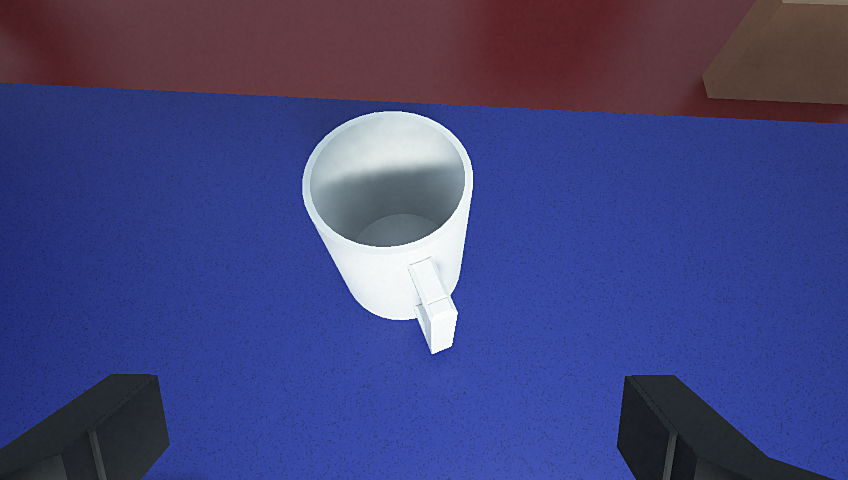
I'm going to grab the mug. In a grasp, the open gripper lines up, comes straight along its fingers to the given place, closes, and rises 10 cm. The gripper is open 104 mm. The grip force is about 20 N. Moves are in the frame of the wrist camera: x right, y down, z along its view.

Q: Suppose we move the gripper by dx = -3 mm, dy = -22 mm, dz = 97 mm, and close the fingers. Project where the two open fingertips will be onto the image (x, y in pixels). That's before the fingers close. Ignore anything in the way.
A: (286, 276) and (515, 275)

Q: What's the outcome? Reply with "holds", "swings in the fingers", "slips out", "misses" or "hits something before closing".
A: holds

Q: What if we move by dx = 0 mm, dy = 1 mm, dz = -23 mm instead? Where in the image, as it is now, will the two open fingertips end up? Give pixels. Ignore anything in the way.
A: (84, 470) and (682, 474)

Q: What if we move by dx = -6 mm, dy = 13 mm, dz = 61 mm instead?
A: (248, 381) and (528, 381)
